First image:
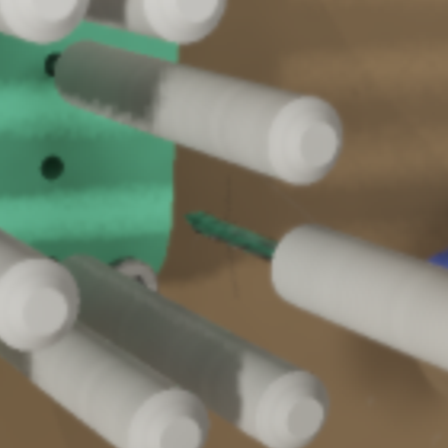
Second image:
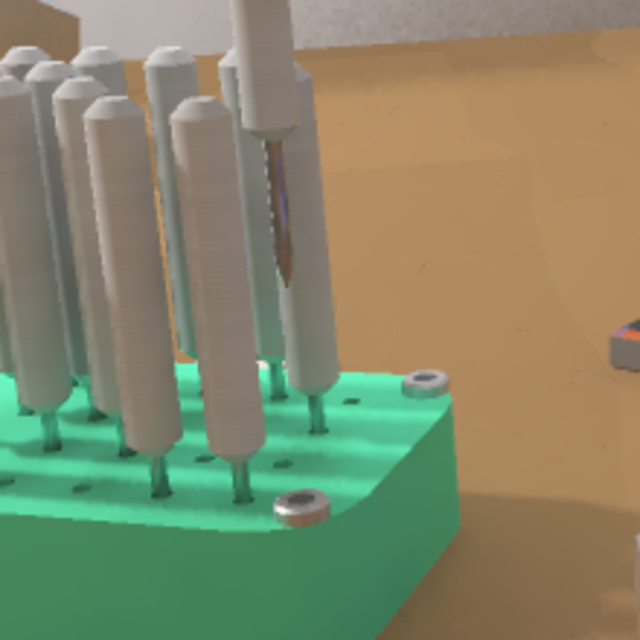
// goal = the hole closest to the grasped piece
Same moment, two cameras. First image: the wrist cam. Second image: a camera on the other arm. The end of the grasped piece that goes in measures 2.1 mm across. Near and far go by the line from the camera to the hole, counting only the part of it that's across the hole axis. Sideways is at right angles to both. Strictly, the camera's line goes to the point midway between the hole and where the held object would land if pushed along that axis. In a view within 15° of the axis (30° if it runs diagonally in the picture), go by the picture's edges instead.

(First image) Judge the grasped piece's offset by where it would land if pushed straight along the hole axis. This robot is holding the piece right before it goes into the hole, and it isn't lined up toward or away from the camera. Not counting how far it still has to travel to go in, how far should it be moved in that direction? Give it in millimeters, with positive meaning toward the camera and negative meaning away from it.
+3 mm

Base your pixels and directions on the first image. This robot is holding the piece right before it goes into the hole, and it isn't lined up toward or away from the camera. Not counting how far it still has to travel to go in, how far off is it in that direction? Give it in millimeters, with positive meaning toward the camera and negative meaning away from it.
-3 mm
